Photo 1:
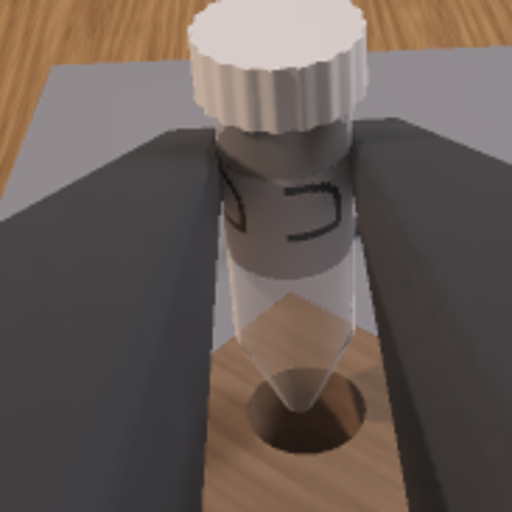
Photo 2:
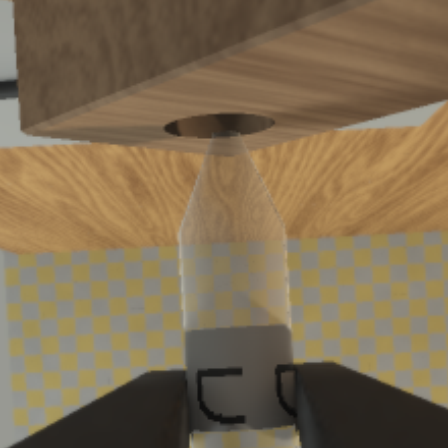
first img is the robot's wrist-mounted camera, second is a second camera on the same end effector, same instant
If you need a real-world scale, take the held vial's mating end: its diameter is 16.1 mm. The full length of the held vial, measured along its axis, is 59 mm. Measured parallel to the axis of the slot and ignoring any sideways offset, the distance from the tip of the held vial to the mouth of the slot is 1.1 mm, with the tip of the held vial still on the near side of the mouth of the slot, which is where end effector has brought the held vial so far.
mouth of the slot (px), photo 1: (306, 408)
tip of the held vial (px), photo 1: (299, 401)
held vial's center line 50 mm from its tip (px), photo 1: (281, 97)
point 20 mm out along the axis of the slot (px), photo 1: (301, 297)
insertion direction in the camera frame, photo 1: [0.05, 0.87, 0.49]
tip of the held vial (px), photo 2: (225, 134)
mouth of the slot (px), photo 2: (219, 126)
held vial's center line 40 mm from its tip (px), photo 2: (241, 400)
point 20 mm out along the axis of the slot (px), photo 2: (226, 260)
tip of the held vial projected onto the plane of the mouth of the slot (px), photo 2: (225, 126)
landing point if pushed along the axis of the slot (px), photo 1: (299, 407)

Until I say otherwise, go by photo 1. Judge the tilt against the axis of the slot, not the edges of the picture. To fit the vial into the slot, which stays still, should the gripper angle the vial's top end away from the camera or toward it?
Angle the top end 2 degrees away from the camera.

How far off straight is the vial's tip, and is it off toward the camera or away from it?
2°, away from the camera

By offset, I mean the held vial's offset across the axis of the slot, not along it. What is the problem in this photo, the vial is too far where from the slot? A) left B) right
A

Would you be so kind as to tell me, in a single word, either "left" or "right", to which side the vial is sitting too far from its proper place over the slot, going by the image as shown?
left

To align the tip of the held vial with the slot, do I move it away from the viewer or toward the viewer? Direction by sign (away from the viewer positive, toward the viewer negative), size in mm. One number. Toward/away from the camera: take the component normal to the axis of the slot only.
-0.3

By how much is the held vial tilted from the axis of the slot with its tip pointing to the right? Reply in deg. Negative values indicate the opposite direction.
0
